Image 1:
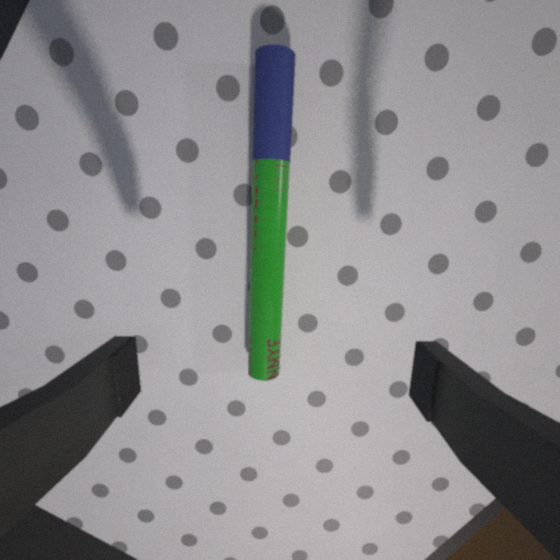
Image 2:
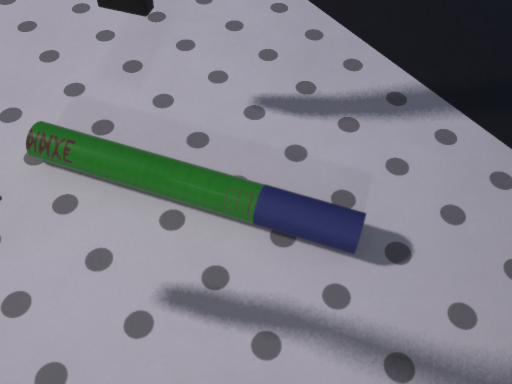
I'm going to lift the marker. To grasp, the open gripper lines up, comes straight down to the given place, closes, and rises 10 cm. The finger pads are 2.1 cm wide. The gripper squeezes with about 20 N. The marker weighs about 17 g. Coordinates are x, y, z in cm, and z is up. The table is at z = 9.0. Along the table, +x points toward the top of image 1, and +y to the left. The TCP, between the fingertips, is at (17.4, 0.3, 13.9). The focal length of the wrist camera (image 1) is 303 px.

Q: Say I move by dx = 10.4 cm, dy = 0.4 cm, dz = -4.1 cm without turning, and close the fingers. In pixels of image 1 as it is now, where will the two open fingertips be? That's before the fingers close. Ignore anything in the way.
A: (148, 80) and (385, 85)

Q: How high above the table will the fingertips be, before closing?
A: 0.8 cm

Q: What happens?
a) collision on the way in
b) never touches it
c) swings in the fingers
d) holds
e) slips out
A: d

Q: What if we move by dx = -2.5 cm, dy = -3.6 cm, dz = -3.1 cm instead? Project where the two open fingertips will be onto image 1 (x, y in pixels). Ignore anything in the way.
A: (250, 378) and (453, 381)

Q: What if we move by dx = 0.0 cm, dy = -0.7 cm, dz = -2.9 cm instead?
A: (185, 331) and (400, 334)
